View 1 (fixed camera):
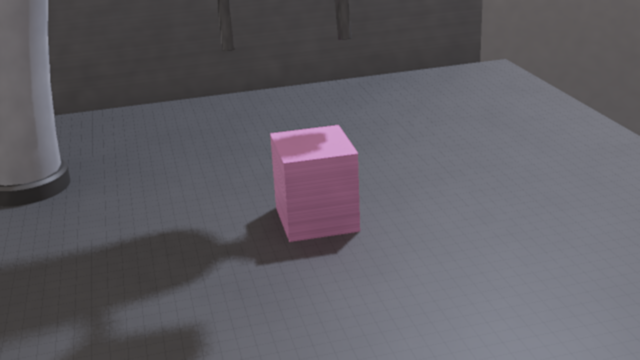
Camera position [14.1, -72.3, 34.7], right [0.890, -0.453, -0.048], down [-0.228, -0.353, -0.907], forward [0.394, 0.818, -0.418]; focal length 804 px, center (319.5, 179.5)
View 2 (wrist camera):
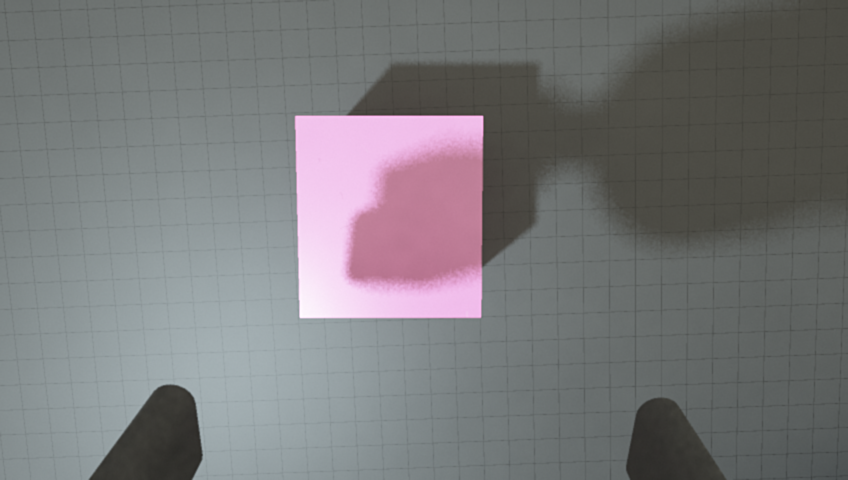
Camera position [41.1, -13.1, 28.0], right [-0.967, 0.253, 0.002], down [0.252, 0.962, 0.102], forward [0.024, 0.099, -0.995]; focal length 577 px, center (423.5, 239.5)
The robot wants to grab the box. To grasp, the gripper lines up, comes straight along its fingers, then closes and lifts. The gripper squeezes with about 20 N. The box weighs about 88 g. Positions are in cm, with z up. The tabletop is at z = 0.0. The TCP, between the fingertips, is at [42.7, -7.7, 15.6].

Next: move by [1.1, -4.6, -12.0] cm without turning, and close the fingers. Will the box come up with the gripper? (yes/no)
yes

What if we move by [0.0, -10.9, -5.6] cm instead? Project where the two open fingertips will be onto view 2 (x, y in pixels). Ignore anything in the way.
[166, 12] and [484, 21]

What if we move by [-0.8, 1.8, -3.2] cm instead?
[289, 432] and [631, 441]
